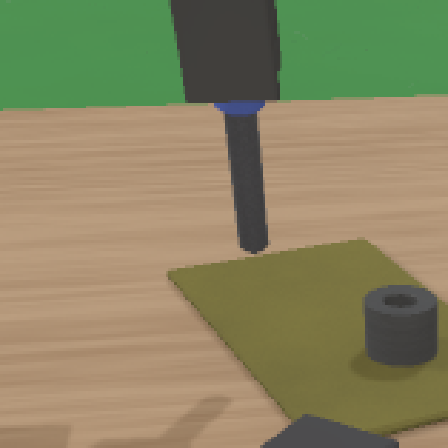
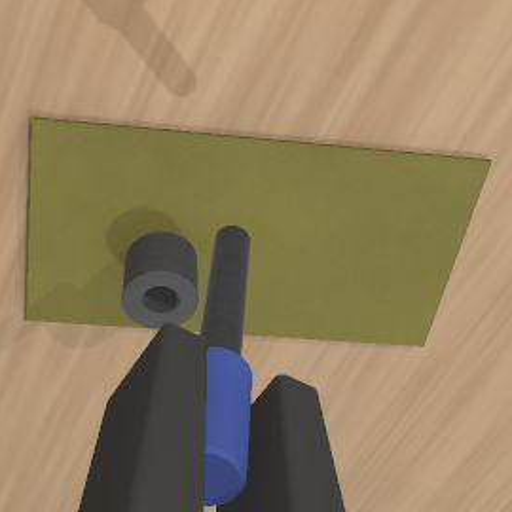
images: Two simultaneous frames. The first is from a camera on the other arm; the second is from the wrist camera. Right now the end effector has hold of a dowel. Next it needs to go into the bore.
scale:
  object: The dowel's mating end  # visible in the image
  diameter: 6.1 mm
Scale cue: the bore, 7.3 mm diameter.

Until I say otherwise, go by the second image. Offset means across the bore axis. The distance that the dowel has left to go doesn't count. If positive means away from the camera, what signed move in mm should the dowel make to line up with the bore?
+26 mm
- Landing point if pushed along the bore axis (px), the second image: (228,193)
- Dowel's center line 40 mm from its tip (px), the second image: (208,444)
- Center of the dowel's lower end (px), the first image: (254,247)
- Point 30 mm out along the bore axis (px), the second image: (155,438)
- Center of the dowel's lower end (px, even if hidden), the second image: (233,237)
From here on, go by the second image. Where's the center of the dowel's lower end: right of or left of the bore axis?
Right
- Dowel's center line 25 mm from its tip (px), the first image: (242,127)
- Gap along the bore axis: 12 mm
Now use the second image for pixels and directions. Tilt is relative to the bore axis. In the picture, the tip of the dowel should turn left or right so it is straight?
left
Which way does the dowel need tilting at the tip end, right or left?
Left
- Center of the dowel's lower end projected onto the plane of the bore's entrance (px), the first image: (260,305)
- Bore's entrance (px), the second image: (160,300)
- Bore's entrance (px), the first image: (400,299)
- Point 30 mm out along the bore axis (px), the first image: (397,156)
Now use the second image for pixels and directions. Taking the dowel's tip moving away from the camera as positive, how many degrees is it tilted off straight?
4°
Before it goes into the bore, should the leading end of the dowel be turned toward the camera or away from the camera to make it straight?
toward
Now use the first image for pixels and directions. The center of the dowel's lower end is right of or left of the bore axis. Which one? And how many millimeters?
Left, 30 mm
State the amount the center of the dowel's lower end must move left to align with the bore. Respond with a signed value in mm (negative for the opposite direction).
-30
